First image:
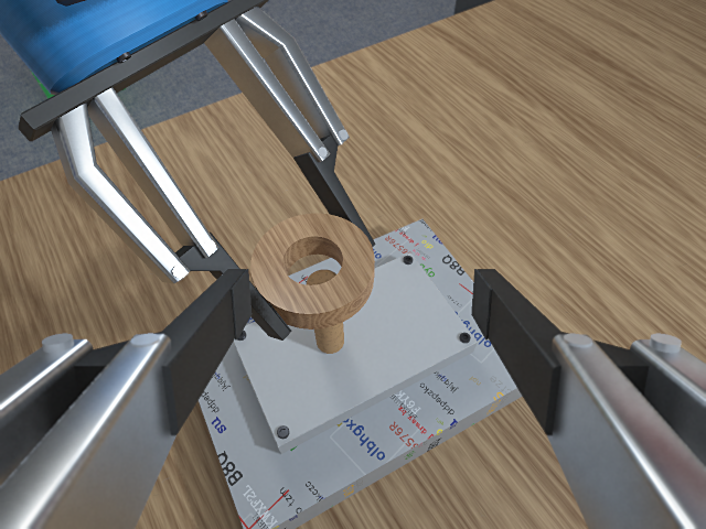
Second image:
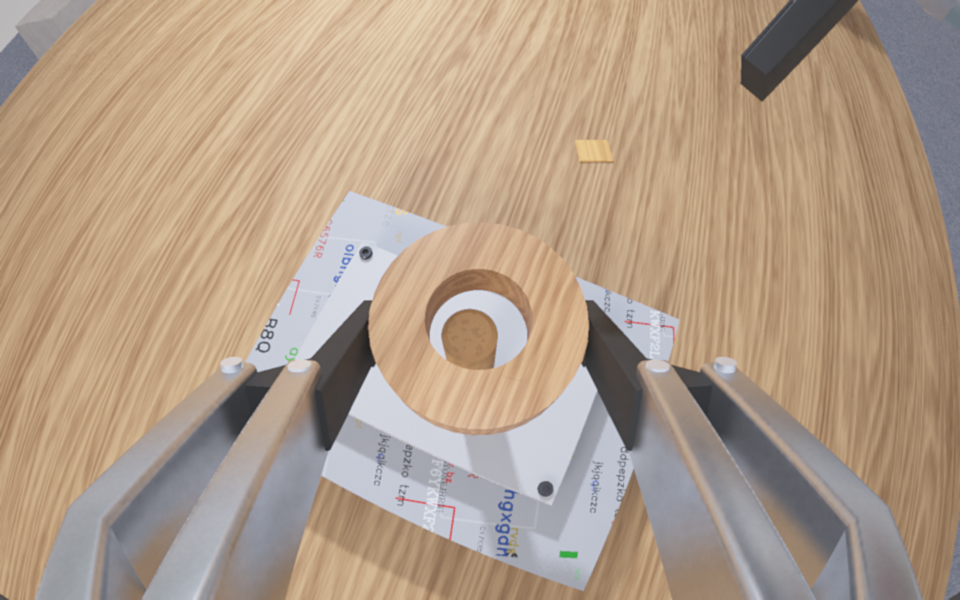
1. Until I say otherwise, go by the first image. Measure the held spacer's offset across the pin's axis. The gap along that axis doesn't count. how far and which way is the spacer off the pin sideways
3.4 mm left
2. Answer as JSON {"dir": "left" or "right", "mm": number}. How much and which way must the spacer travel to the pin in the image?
{"dir": "right", "mm": 3.4}
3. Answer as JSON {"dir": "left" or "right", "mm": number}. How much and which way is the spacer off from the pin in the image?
{"dir": "left", "mm": 3.4}
